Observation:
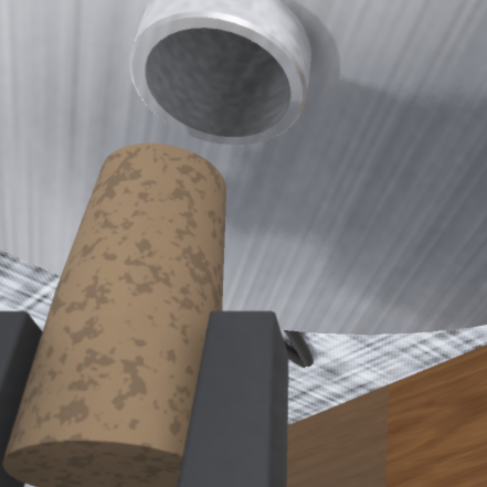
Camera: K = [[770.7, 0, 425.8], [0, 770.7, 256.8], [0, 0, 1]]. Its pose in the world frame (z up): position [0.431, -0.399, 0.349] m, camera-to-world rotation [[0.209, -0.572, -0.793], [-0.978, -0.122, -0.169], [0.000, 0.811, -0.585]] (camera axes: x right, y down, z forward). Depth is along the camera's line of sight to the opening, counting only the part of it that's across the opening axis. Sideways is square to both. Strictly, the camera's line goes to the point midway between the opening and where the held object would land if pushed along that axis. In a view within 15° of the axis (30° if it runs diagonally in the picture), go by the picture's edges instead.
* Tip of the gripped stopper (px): (165, 183)
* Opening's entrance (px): (219, 86)
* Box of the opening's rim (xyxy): [145, 27, 290, 137]
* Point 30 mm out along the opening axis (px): (167, 309)
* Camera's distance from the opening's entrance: 9.3 cm
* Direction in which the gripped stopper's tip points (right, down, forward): [-0.03, -0.84, 0.54]
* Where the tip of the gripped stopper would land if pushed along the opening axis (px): (184, 109)
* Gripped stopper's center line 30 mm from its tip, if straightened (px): (96, 444)

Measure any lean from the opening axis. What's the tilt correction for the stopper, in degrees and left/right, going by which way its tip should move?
3° right

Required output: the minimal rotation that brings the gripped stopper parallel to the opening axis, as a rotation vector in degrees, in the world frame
[-2, 2, 0]

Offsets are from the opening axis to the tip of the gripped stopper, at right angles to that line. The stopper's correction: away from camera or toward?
Toward the camera.

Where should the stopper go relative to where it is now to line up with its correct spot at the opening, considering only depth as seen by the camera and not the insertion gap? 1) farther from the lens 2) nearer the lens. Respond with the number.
2

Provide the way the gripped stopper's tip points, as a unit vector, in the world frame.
[0.04, 0.04, -1.00]

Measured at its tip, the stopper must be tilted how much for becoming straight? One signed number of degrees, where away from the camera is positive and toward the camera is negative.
+2°

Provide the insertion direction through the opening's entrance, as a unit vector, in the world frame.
[0.00, 0.00, -1.00]

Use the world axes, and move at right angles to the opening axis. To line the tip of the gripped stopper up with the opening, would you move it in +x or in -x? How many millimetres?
+x, 4.5 mm

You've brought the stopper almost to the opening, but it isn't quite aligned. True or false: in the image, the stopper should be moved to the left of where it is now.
False
